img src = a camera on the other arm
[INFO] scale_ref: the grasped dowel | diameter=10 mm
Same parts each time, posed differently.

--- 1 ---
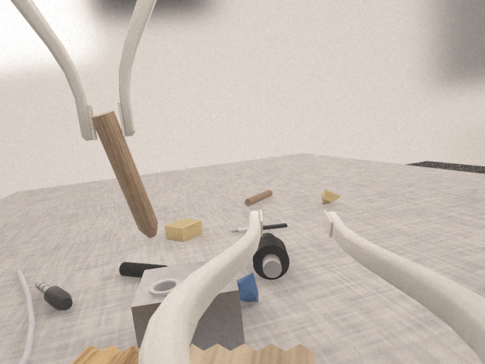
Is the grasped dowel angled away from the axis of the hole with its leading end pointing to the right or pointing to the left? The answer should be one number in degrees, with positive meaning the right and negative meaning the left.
12

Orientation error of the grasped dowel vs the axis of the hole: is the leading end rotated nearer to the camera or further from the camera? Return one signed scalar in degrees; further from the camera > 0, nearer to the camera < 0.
9
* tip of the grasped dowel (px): (152, 235)
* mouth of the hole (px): (164, 285)
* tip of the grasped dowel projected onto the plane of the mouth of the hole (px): (159, 281)
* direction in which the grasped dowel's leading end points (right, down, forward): [0.25, 0.90, 0.36]

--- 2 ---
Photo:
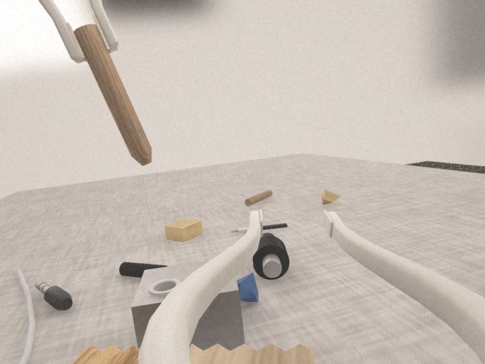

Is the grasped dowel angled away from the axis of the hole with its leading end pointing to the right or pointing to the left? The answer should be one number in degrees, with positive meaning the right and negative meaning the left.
16
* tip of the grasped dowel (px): (147, 164)
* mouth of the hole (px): (164, 285)
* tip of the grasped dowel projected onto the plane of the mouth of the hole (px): (165, 285)
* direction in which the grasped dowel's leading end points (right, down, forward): [0.36, 0.91, 0.22]

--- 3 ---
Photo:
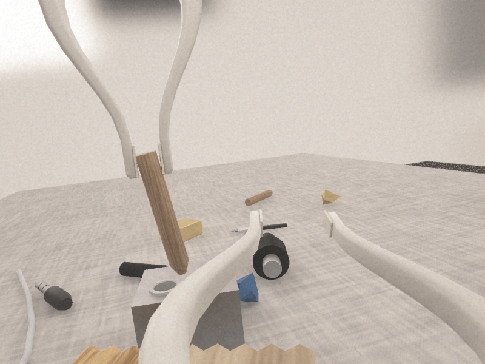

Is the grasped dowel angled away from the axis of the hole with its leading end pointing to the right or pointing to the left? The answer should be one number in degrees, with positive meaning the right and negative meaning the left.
9

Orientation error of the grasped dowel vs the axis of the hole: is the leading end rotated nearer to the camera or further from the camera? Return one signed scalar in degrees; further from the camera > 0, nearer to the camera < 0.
0
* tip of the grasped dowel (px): (182, 272)
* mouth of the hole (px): (164, 285)
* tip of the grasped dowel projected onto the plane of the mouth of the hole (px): (183, 279)
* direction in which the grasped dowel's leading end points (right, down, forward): [0.24, 0.95, 0.21]

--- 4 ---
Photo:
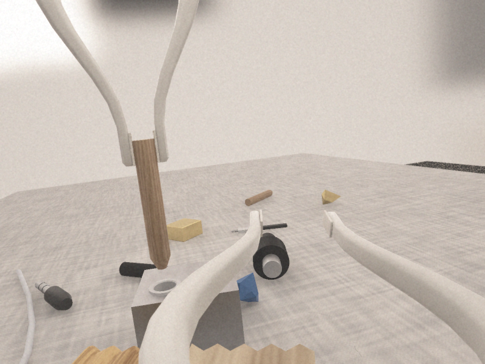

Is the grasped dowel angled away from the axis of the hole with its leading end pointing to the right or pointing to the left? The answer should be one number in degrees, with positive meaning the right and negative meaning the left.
0

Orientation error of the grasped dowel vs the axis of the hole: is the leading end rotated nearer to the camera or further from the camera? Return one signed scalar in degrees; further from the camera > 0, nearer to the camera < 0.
0
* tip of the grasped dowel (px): (162, 267)
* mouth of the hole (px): (164, 285)
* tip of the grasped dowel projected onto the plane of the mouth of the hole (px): (164, 285)
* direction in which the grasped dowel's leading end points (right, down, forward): [0.10, 0.98, 0.17]

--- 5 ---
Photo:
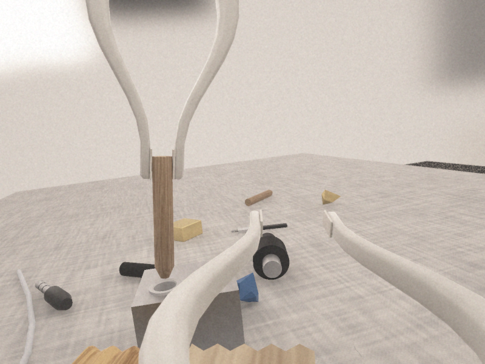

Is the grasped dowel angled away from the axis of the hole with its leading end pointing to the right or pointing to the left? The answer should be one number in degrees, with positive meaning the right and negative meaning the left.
-7

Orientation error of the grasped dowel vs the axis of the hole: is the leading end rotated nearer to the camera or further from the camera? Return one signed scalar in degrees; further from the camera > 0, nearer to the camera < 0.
-1
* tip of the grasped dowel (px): (164, 277)
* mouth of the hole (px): (164, 285)
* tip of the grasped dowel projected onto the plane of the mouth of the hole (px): (165, 277)
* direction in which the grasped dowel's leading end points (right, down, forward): [0.00, 0.99, 0.11]

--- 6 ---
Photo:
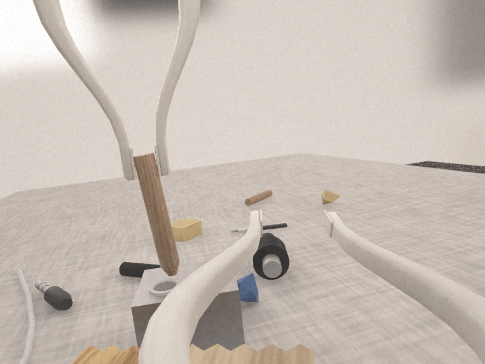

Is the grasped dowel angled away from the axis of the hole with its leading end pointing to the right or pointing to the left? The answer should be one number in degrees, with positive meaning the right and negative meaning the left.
5

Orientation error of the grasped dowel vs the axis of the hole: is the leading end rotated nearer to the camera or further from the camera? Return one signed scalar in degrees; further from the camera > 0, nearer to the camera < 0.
0
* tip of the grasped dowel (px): (172, 274)
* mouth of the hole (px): (164, 285)
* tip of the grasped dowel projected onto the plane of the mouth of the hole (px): (173, 278)
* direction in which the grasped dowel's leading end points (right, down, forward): [0.18, 0.96, 0.19]

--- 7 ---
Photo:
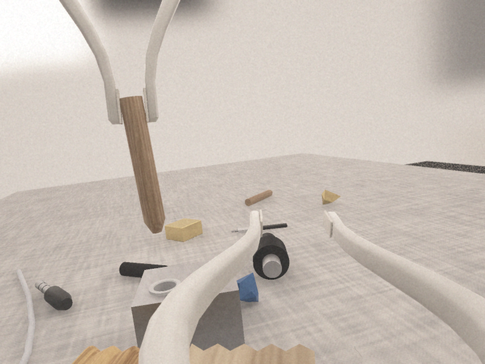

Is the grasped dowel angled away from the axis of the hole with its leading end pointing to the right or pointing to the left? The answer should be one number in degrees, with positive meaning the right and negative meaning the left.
2

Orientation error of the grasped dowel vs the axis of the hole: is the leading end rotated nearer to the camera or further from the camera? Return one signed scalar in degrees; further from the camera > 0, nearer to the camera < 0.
0
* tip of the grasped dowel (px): (157, 231)
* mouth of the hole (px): (164, 285)
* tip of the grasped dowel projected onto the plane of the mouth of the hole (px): (165, 287)
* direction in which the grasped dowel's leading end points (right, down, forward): [0.14, 0.97, 0.18]
